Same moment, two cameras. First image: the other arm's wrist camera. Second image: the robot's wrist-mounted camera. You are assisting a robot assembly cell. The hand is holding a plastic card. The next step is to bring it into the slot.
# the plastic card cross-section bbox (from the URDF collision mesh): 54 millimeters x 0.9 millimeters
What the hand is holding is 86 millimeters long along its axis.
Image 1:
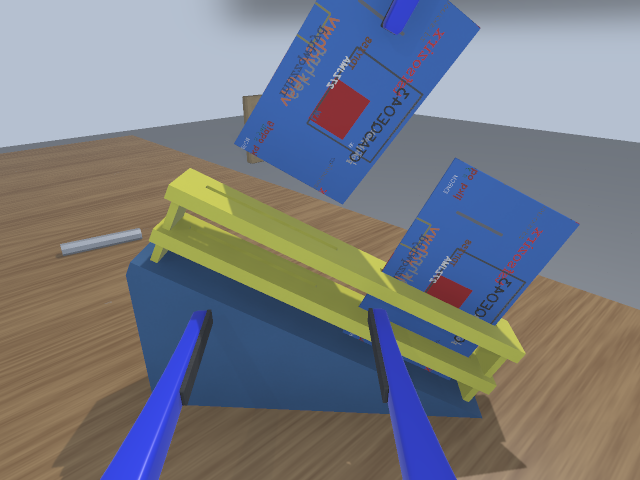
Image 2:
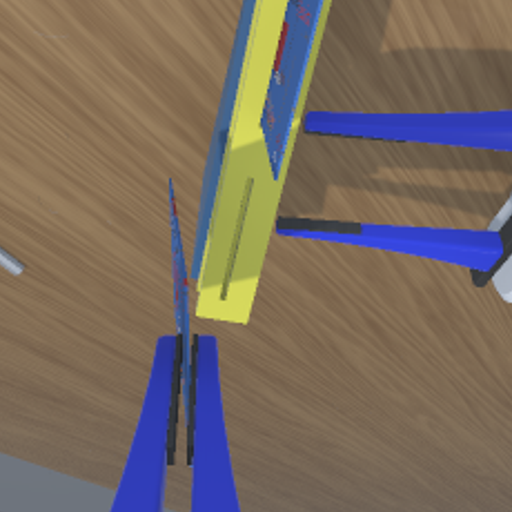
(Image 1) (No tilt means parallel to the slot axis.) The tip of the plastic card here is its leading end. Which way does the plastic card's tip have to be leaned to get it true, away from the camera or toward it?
Toward

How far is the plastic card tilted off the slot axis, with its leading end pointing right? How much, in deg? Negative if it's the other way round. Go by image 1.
-8

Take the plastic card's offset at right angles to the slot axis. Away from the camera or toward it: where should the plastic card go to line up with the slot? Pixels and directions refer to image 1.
Toward it

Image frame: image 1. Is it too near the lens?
No

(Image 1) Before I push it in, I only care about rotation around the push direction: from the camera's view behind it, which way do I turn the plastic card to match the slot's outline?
Clockwise

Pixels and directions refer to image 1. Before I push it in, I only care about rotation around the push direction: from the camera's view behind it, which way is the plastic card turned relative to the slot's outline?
Counterclockwise
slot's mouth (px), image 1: [273, 218]
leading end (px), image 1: [291, 175]
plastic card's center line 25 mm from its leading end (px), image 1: [323, 127]
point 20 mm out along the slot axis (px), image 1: [295, 173]
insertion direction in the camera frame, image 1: [-0.44, 0.80, 0.40]
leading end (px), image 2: [172, 247]
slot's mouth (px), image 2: [235, 242]
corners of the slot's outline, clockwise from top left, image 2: [247, 177], [254, 178], [225, 300], [219, 299]
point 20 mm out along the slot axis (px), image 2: [237, 267]
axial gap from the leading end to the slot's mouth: 10.9 mm
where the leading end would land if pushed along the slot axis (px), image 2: [174, 233]
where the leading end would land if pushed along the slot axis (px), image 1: [280, 197]
